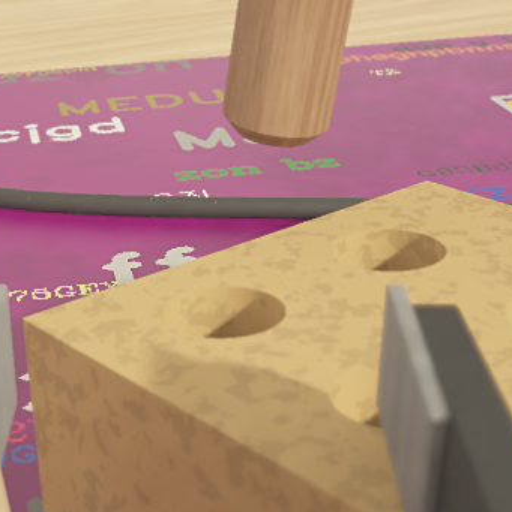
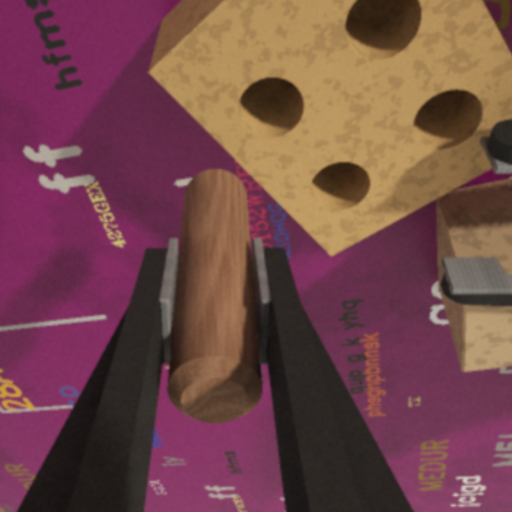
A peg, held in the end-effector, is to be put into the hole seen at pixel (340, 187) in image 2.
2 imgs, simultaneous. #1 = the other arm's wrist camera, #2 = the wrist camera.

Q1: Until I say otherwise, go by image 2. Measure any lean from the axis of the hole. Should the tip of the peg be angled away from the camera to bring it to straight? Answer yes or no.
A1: no

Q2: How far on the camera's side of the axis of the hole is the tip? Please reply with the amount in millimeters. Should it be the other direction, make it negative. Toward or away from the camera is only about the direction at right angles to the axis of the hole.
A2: +8

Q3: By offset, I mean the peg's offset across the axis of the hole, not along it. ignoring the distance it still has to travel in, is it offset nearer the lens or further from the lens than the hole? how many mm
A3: nearer the lens, 8 mm

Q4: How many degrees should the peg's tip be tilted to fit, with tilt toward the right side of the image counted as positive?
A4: 4°

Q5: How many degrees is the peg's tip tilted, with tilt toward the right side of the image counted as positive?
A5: -4°
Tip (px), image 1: (272, 133)
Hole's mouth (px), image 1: (223, 311)
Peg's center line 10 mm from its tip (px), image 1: (287, 47)
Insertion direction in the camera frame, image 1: [0.04, 0.86, 0.51]
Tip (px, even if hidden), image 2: (215, 193)
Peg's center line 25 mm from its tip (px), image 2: (215, 263)
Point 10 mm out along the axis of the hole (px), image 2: (344, 216)
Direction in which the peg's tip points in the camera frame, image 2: [0.02, -0.64, 0.77]
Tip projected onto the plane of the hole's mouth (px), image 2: (217, 163)
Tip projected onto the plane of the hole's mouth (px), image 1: (272, 219)

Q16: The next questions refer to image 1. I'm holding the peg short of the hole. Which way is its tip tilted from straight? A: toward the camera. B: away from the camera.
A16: B

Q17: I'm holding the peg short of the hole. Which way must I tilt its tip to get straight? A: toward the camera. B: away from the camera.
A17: A
